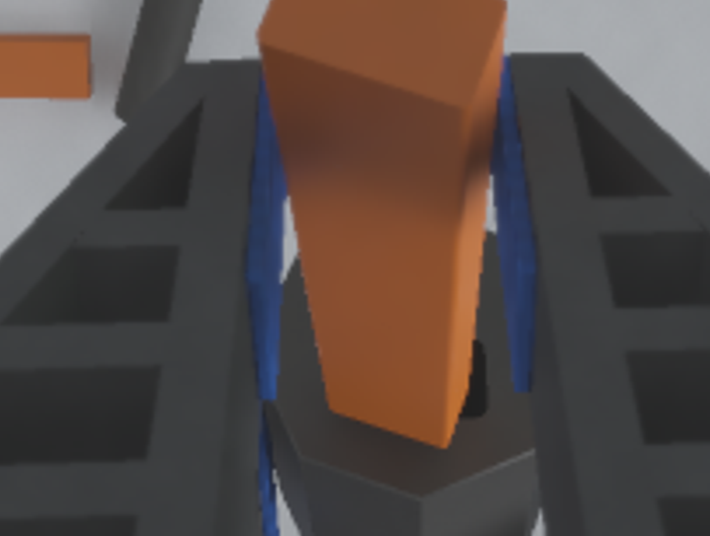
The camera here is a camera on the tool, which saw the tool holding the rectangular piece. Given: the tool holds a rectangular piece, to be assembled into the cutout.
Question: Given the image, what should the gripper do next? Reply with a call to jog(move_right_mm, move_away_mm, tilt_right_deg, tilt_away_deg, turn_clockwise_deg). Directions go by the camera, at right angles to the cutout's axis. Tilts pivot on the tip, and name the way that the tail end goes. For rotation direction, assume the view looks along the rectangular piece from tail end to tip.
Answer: jog(1.9, 2.8, 0, 9, -21)
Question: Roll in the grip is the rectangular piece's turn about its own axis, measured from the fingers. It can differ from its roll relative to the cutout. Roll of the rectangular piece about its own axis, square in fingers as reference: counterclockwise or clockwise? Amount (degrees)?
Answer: 21 degrees clockwise
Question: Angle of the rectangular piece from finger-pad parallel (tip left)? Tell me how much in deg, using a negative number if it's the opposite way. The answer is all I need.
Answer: 0
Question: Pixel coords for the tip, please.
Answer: x=398, y=396
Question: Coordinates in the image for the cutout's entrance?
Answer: x=416, y=379
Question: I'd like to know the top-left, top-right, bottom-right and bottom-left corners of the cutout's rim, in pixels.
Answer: x=345, y=342, x=484, y=338, x=488, y=417, x=346, y=422
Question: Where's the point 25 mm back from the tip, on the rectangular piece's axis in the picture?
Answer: x=395, y=323
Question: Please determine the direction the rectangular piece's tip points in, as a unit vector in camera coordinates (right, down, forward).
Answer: [-0.03, 0.29, 0.96]
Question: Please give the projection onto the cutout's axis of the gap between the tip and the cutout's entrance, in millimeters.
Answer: 1.9
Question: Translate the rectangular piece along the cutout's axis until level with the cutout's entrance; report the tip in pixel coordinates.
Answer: x=399, y=403
